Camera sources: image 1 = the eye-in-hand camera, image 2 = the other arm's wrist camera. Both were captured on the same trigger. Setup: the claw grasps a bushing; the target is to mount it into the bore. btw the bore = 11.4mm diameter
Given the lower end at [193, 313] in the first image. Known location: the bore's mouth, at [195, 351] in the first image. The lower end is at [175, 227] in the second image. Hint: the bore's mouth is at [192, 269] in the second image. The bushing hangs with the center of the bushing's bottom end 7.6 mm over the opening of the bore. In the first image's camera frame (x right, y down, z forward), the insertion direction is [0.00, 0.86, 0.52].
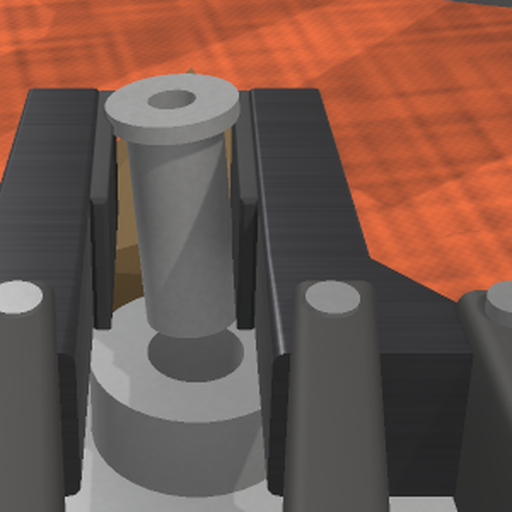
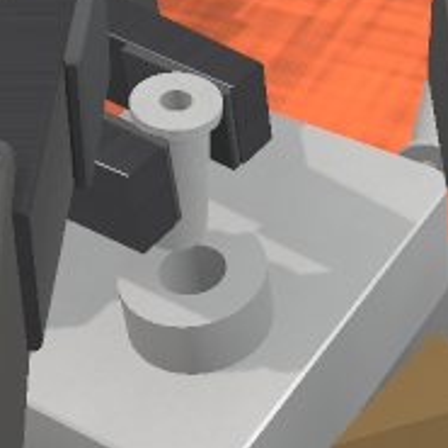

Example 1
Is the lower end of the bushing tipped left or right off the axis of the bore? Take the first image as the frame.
Right
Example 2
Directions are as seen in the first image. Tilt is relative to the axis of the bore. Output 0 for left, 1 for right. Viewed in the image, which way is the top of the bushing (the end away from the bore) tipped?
0
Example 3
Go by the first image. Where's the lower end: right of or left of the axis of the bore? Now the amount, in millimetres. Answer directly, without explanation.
0 mm
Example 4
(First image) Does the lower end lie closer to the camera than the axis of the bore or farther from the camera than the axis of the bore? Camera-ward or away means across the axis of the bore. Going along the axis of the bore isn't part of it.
Closer
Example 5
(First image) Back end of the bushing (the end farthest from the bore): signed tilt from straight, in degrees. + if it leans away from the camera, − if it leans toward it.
6°
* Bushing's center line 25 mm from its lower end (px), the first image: [172, 110]
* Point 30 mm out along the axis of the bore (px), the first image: [197, 129]
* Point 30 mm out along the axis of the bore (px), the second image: [167, 129]
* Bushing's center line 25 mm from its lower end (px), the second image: [176, 107]
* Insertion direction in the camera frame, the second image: [0.09, 0.81, 0.58]
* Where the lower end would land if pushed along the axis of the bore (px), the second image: [181, 261]
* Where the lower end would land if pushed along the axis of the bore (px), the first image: [192, 366]
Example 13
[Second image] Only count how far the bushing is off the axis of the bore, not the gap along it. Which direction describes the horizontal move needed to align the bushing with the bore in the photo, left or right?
Right
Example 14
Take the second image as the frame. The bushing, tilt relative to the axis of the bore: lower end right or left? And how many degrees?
Left, 8 degrees
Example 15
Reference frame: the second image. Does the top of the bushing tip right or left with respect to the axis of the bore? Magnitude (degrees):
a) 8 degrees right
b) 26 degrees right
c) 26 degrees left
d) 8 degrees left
a
